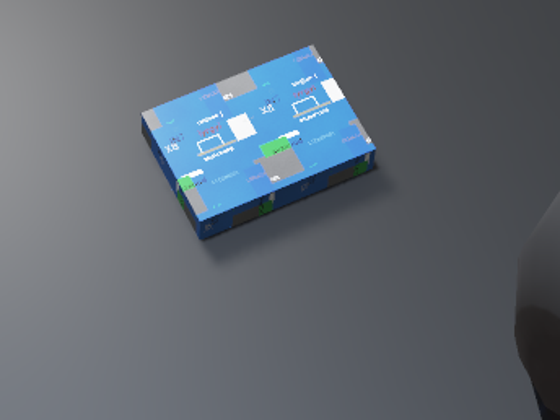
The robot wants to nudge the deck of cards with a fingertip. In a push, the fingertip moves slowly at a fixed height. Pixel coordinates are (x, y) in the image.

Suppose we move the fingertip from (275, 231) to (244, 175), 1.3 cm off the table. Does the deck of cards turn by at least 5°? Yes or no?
Yes
